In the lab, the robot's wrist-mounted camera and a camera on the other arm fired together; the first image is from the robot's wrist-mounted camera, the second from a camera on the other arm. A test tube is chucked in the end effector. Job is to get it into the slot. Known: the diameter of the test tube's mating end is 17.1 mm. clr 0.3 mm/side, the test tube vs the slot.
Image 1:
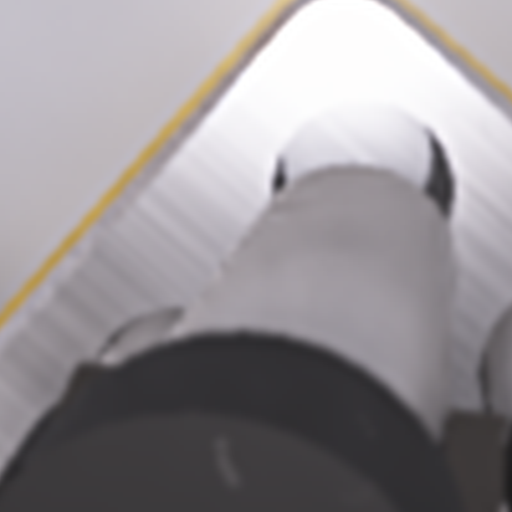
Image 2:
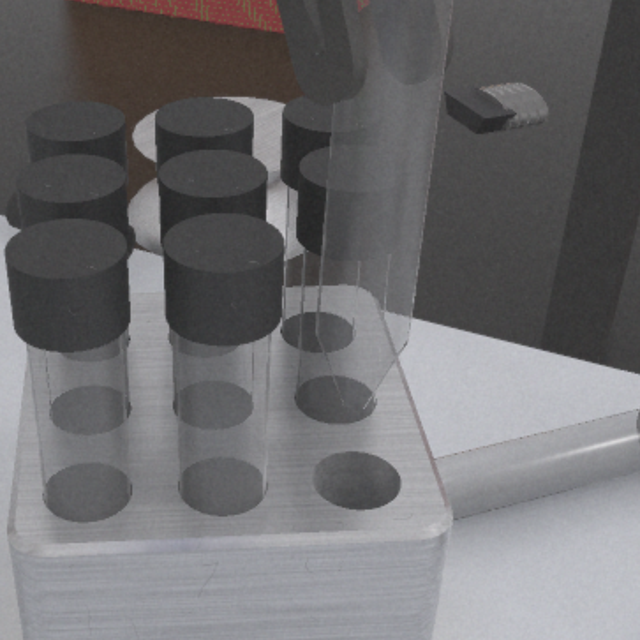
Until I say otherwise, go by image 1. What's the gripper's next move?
Swing the test tube's tail end 5° right and 3° up in the image, pivoting on its tip. Shift the test tube 2.3 mm up in the image. Then push it straight in.

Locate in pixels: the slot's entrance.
[363, 190]

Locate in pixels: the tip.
[364, 237]

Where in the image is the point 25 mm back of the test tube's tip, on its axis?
[342, 294]

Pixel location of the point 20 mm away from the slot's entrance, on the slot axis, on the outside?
[367, 214]

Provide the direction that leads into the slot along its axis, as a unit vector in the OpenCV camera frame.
[-0.01, 0.02, 1.00]

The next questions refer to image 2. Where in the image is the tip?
[354, 404]

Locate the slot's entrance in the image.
[356, 479]

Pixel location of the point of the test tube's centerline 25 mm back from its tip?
[367, 285]

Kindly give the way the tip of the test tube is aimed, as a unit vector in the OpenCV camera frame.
[-0.01, 0.86, 0.52]

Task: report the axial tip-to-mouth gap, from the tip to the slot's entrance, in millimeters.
17.4

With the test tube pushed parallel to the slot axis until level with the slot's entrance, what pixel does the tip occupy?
[348, 473]

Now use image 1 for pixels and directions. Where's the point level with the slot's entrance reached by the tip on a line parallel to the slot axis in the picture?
[360, 214]
